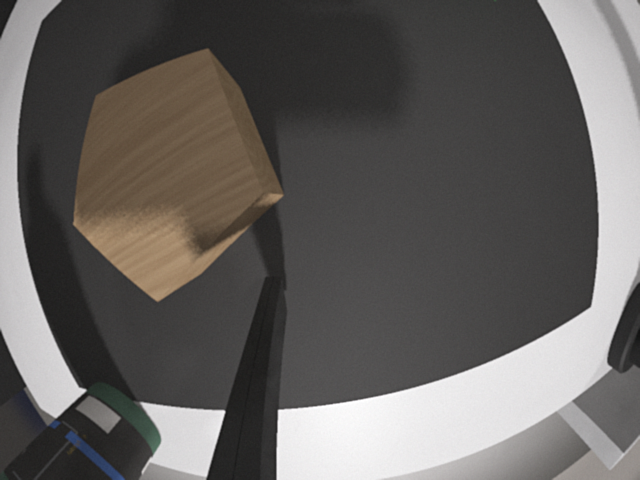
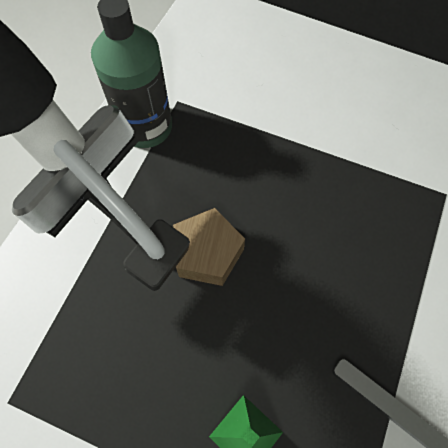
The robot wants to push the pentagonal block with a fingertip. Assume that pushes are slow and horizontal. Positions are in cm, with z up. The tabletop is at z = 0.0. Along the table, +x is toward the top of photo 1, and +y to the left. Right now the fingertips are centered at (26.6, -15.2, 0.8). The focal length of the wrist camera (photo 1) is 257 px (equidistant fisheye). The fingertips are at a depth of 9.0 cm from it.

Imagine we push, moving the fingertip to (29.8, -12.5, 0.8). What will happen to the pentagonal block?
It slides along with almost no turn.

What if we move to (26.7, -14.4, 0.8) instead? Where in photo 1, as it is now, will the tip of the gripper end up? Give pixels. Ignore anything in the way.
(254, 286)

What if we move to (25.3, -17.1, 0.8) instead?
(328, 322)
